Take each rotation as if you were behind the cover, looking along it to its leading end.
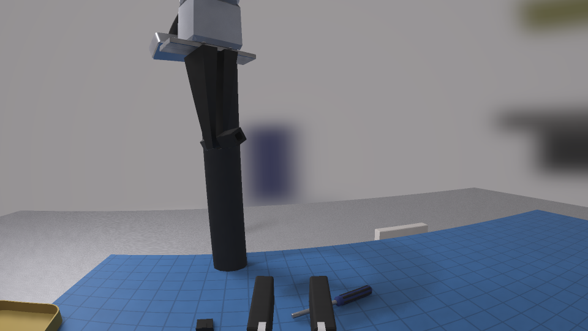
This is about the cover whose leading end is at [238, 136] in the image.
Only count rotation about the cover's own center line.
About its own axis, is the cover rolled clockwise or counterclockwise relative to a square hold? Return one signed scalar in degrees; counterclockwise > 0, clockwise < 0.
-29
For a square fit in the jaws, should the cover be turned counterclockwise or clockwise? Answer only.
counterclockwise
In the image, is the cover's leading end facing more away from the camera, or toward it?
toward
